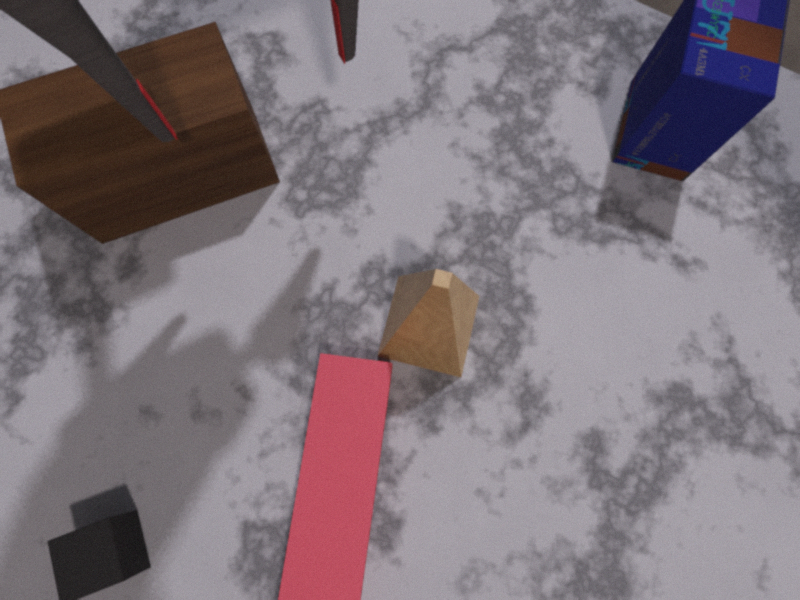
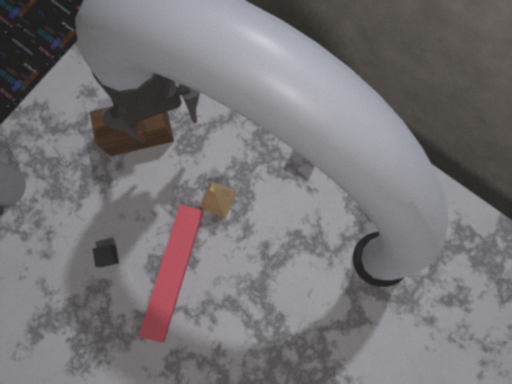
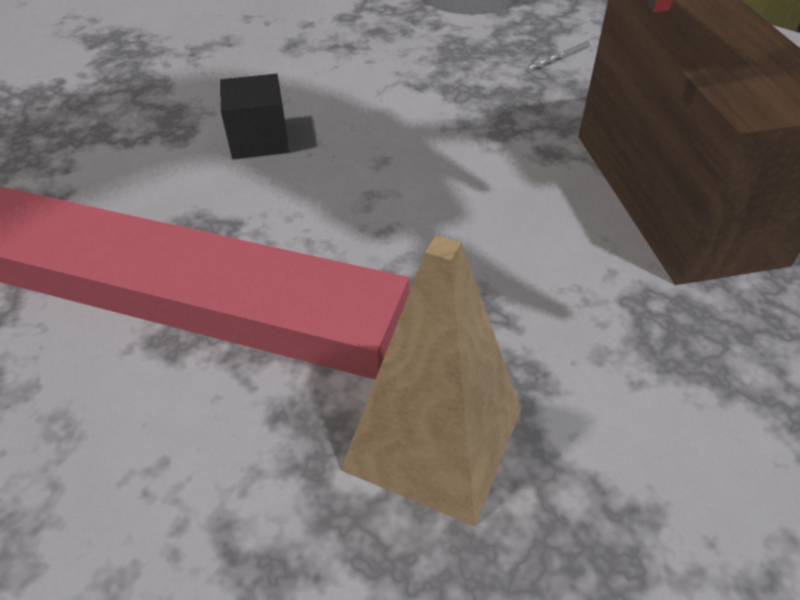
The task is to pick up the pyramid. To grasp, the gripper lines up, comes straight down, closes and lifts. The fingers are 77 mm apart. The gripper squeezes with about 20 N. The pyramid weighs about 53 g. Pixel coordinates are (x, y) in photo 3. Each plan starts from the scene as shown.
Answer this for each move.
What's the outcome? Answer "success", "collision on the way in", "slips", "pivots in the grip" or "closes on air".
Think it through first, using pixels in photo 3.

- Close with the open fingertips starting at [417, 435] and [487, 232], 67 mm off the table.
Way in: clear.
The fingers overlap it by 27 mm from their tips.
Width at the pads: 19 mm
Once gripped, the pads press on it about 15° from head-on.
Weight: about 53 g
Center of mass: [435, 395], 5 mm horizontally from the middle of where it's gripped
The pads can hold that.
Answer: success

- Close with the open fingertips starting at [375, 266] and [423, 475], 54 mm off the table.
Way in: clear.
The fingers overlap it by 22 mm from their tips.
They meet a corner or a slope.
That's too steep for friction to hold.
Answer: slips

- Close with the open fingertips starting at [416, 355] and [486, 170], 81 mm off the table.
Way in: clear.
The fingers overlap it by 13 mm from their tips.
Width at the pads: 14 mm
Once gripped, the pads press on it about 15° from head-on.
Weight: about 53 g
Center of mass: [435, 395], 1 mm horizontally from the middle of where it's gripped
The pads can hold that.
Answer: success

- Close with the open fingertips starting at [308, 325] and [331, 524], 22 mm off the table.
Way in: clear.
Between the pads: nothing. They close 9 mm to the side of it.
Answer: closes on air

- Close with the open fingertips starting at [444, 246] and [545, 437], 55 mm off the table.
Way in: clear.
The fingers overlap it by 13 mm from their tips.
They meet a corner or a slope.
That's too steep for friction to hold.
Answer: slips

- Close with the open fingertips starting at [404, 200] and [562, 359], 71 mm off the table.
Way in: clear.
Between the pads: nothing. They close 2 mm to the side of it.
Answer: closes on air
